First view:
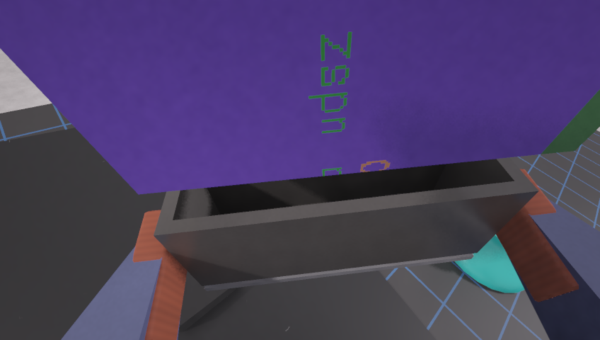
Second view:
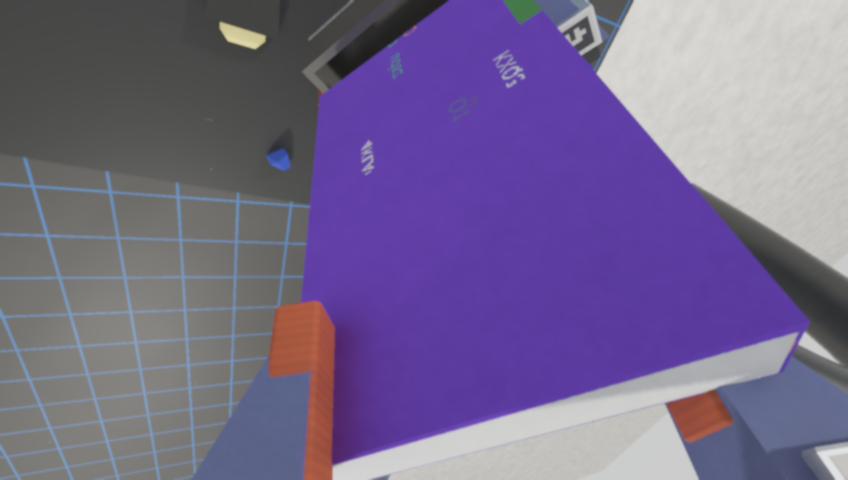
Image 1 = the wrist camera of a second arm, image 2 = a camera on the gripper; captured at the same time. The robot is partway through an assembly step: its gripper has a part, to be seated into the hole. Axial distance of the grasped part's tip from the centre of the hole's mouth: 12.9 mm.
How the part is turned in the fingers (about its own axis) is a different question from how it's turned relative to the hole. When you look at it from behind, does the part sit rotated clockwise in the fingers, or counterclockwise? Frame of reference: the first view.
counterclockwise

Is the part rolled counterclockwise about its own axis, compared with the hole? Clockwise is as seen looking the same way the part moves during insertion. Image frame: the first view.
No

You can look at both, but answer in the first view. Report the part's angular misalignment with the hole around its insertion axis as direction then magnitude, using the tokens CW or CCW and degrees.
CW 2

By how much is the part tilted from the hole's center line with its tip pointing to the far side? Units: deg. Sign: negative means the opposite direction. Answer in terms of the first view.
2

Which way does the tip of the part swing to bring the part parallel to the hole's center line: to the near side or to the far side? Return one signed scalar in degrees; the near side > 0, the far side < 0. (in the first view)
2

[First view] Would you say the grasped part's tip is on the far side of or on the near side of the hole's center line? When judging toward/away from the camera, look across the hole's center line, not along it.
Near side

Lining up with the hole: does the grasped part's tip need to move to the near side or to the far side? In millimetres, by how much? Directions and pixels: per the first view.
4.1 mm to the far side

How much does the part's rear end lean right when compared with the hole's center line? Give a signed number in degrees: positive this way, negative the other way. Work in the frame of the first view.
-1
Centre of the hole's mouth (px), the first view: (337, 166)
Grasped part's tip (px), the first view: (344, 135)
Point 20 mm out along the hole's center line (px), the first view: (342, 89)
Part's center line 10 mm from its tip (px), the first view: (347, 88)
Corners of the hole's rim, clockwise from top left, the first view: (189, 154), (467, 123), (514, 181), (172, 220)
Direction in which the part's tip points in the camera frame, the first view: [0.07, 0.64, 0.77]
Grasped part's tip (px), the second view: (416, 58)
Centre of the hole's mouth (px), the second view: (406, 33)
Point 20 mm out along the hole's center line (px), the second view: (412, 57)
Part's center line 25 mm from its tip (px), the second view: (426, 97)
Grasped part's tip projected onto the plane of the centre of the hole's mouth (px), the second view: (413, 43)
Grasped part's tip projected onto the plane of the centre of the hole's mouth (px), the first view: (340, 180)
